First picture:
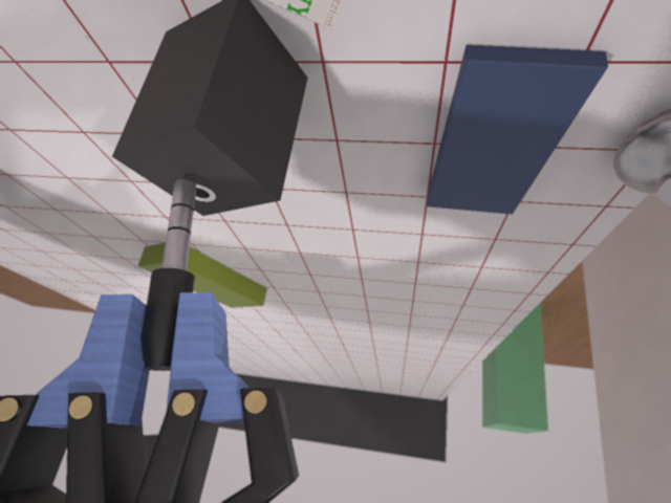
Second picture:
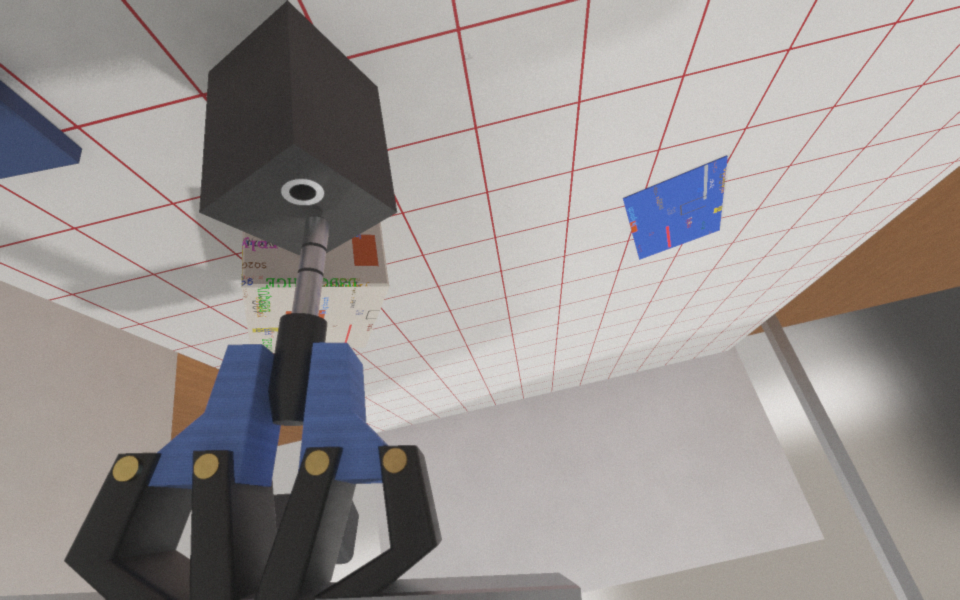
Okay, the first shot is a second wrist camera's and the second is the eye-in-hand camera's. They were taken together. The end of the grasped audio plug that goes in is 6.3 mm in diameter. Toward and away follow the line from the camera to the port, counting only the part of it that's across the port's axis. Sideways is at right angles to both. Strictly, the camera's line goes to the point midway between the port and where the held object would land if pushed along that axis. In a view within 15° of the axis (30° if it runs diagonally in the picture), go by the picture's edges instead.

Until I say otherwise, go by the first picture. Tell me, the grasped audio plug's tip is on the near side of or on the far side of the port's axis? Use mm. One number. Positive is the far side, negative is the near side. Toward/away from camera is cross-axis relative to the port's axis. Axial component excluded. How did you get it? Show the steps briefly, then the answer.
The first picture: tip at [186, 182], port at [199, 192]
The second picture: tip at [318, 220], port at [302, 192]
Let g be the gap along the axis, d the offset away from the first picture's camera, and s the offset to the right in the first picture
s ≈ -4.7 mm
In the first picture it looks -1.7 mm out along the axis: 0.89 g + 0.46 d + 0.01 s = -1.7
In the second picture it looks 7.3 mm out along the axis: 0.77 g - 0.63 d - 0.09 s = 7.3
Solving: g = 2.3 mm, d = -8.1 mm
Final answer: -8.1
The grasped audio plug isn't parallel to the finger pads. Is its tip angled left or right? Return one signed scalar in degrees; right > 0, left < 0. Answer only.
0
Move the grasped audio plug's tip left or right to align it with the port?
right
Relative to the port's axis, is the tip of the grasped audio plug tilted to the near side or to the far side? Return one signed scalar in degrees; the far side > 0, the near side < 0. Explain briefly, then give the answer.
If it were straight, the grasped audio plug would be seen about 62° from end-on
It's seen about 58° from end-on
Its tail end leans 62 - 58 = 4° to the near side, so its tip points to the far side
Final answer: +4
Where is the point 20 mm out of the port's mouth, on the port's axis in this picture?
[181, 248]
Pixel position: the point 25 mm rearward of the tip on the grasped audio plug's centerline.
[175, 258]
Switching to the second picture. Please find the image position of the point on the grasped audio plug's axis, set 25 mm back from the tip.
[306, 303]
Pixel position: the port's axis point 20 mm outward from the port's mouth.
[306, 258]
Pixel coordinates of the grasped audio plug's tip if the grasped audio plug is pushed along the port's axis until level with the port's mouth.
[317, 213]
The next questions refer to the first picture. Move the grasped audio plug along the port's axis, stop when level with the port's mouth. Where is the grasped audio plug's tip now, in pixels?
[188, 176]
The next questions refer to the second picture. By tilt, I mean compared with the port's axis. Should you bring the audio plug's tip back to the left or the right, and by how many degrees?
The left, 9°
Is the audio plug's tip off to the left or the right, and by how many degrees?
The right, 9°
